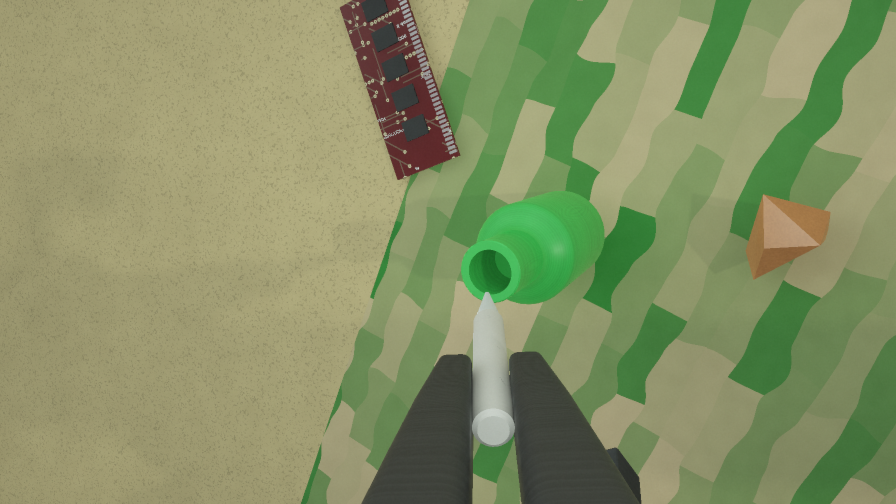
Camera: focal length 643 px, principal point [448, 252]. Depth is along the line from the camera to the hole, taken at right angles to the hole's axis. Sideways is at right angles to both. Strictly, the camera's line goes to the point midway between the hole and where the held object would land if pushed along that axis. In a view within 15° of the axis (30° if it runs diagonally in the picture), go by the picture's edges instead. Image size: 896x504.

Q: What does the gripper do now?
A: Swing the gripped object's rear end 16° up in the image and 16° away from the camera, pivoting on its tip. Move the gripped object 0.54 cm up in the image and 0.36 cm towards the camera. Then guide it straight in.
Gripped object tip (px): [487, 294]
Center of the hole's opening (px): [489, 272]
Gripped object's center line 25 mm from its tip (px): [488, 324]
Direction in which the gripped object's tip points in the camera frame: [0.04, -0.26, 0.96]
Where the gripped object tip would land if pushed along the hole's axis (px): [489, 292]
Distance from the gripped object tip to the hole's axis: 0.65 cm
